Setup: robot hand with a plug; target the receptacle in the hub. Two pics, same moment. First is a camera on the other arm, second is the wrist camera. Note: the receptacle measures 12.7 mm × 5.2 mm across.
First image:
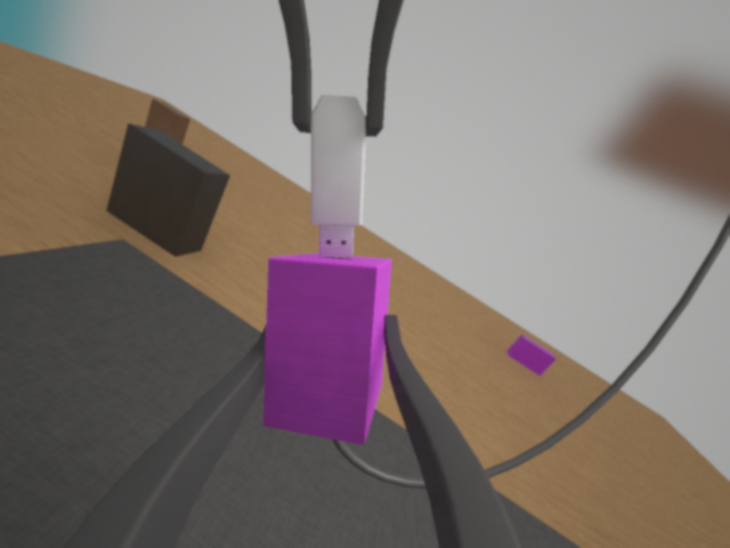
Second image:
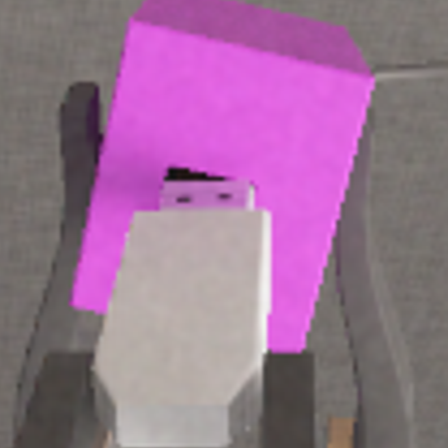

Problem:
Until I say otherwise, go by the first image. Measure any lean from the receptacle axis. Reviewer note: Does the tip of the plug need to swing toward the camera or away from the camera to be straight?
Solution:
The tip needs to swing 10.9° toward the camera.
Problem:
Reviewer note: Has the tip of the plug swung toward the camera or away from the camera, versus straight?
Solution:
The tip has swung 10.9° away from the camera.
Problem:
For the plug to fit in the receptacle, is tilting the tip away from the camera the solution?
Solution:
No
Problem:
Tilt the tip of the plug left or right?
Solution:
Left
